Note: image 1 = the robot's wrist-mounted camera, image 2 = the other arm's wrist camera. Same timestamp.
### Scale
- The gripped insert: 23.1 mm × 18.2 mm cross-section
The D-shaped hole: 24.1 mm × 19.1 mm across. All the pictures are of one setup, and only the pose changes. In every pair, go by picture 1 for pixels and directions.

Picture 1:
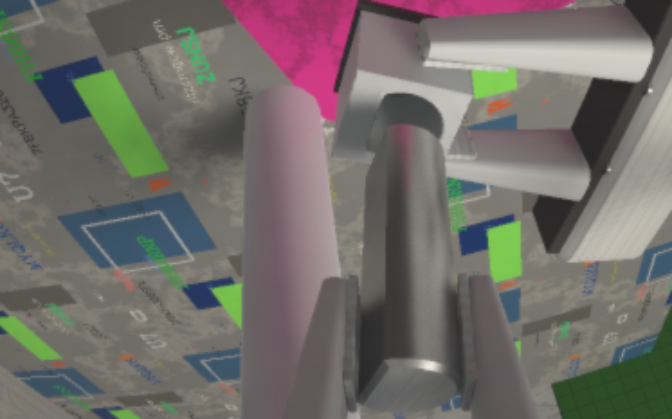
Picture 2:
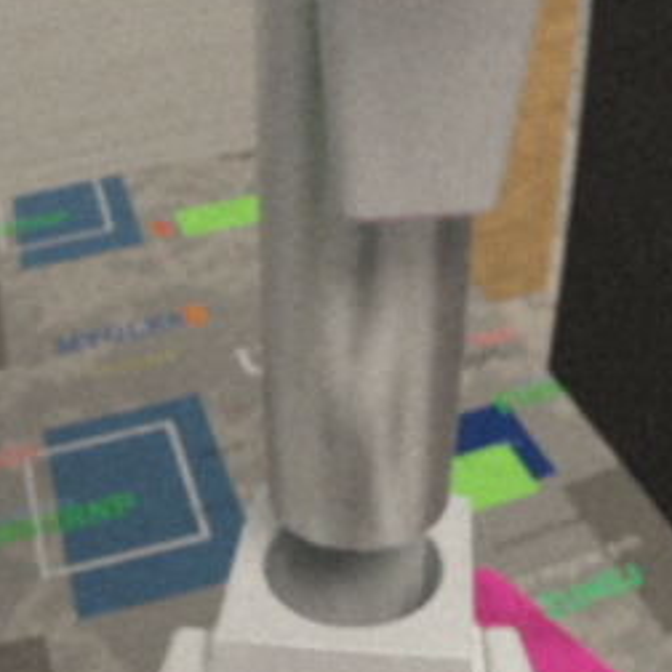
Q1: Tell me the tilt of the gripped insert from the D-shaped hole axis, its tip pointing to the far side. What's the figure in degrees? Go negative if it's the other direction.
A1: 0

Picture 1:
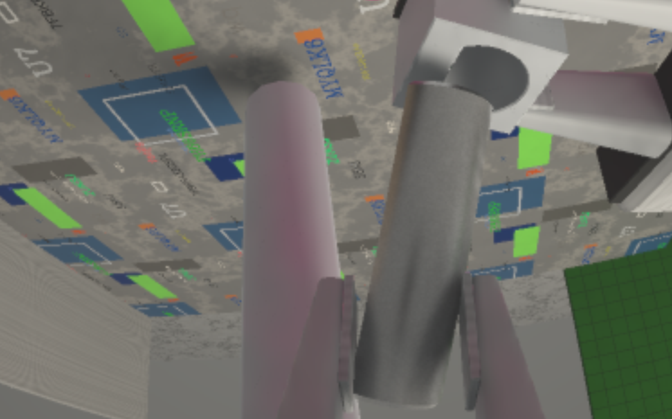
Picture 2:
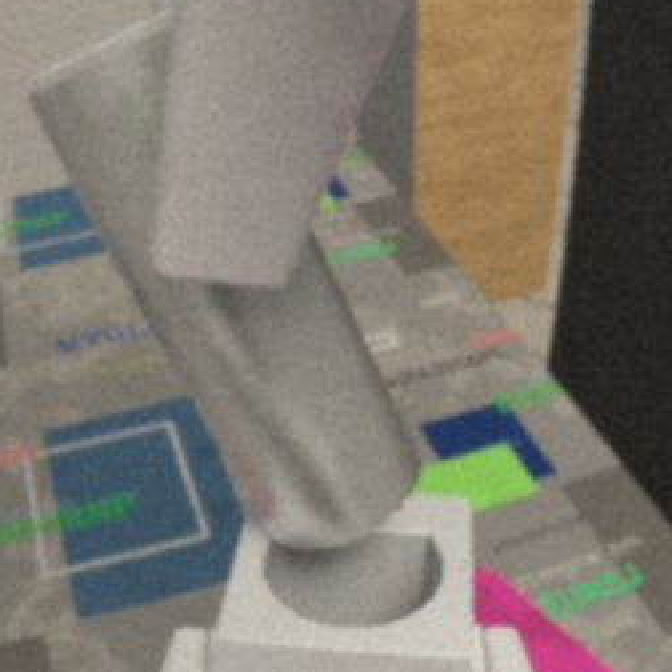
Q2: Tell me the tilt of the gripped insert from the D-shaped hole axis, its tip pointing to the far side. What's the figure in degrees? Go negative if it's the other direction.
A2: -23
